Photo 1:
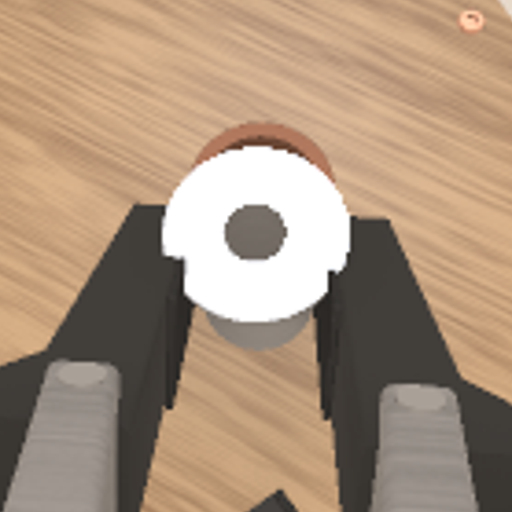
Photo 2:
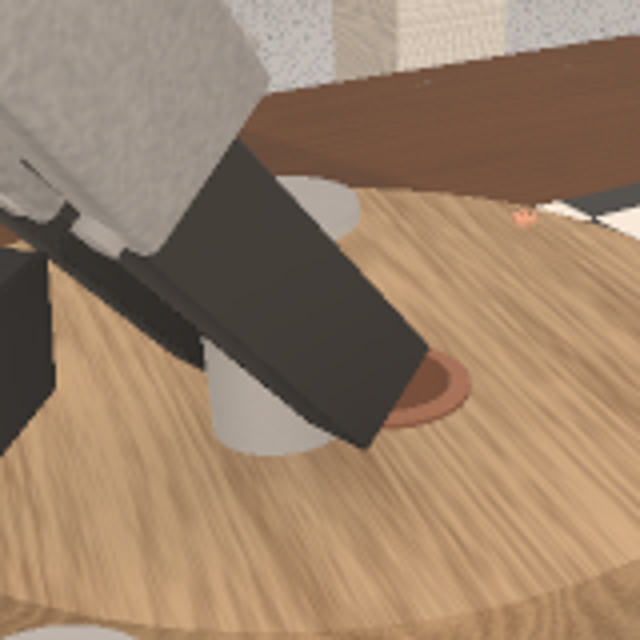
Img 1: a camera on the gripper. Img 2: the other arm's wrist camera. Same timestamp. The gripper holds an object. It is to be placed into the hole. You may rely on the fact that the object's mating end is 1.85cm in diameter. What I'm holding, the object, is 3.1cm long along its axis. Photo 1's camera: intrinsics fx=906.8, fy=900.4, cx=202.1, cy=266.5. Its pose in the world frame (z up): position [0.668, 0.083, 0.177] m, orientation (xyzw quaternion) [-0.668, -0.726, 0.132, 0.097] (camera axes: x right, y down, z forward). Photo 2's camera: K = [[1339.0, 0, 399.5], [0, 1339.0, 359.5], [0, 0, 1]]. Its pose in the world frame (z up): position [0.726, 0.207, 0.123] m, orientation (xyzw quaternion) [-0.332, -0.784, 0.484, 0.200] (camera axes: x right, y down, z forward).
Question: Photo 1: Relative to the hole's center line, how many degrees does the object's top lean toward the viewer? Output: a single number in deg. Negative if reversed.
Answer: +0.9

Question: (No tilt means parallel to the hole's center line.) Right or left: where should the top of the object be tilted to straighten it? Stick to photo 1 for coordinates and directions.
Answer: right

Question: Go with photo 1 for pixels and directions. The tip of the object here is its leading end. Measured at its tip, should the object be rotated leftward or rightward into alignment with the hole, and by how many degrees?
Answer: Leftward, 2.0°

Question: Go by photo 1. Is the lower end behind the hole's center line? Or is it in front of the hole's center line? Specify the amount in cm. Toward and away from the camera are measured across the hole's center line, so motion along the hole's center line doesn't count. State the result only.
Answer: in front, 2.07 cm

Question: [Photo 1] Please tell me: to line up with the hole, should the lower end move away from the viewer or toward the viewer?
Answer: away
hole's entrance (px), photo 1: (261, 186)
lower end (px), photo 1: (258, 296)
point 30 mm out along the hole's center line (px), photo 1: (266, 102)
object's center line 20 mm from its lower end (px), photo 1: (256, 258)
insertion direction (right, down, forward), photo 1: [0.04, 0.32, 0.95]
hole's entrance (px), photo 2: (383, 378)
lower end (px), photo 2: (281, 421)
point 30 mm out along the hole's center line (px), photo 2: (380, 185)
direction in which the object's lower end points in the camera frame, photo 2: [0.04, 0.90, 0.44]
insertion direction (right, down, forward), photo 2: [0.01, 0.89, 0.45]
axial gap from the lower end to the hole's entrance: 0.16 cm
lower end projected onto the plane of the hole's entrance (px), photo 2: (281, 431)
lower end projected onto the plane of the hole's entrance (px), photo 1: (258, 299)

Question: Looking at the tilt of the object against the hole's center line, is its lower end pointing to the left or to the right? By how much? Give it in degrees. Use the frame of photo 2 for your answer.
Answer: right, 2.0°
